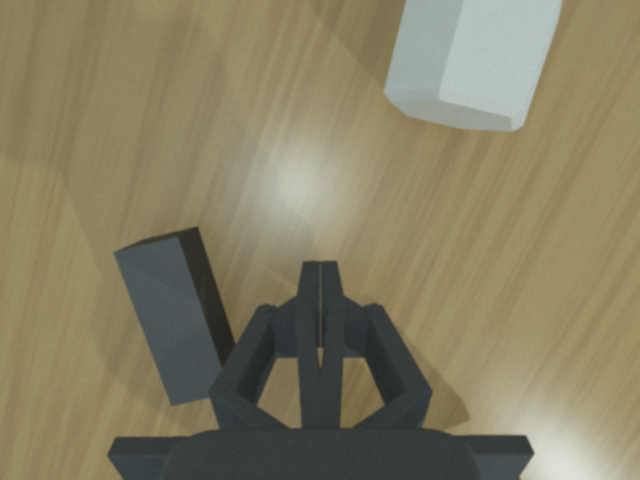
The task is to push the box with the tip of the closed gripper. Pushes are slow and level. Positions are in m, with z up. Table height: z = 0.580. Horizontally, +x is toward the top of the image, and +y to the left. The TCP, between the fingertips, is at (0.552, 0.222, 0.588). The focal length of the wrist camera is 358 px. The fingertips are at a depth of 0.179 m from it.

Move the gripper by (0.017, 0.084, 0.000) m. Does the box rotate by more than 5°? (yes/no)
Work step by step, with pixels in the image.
The push goes from (320, 279) to (147, 247).
In the image, it goes mostly left.
The center of mass is at (184, 314). Projected to the push's height, it's at (188, 309).
The push's line passes above the center of mass.
Pushing left, above the center of mass, turns it counterclockwise.
Answer: yes

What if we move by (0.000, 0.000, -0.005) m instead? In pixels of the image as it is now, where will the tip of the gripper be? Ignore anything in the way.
(320, 276)

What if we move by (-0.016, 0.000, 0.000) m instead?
(320, 310)

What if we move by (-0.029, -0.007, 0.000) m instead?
(334, 333)
